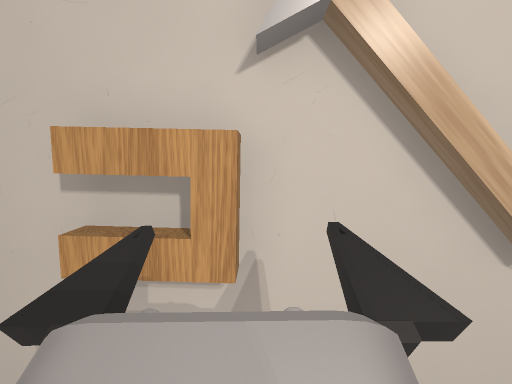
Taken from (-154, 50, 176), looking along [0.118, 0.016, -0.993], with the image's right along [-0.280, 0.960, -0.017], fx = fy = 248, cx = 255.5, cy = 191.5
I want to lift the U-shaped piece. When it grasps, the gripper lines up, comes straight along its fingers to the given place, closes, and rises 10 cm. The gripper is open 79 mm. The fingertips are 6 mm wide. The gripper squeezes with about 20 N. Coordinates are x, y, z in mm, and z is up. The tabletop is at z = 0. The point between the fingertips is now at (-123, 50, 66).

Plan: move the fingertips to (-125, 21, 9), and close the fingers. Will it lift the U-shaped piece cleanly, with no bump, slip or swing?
Yes

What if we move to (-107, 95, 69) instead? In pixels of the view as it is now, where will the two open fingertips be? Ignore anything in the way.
(239, 292) and (415, 289)

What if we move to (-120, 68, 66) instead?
(191, 247) and (364, 244)
